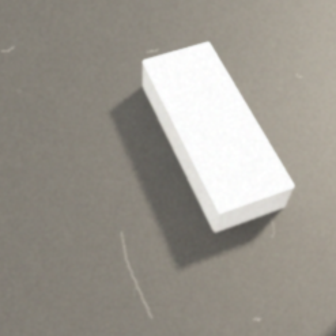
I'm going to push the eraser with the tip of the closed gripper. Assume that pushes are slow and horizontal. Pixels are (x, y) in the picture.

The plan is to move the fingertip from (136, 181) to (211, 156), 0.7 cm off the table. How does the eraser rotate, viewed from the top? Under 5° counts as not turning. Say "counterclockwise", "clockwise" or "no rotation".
counterclockwise
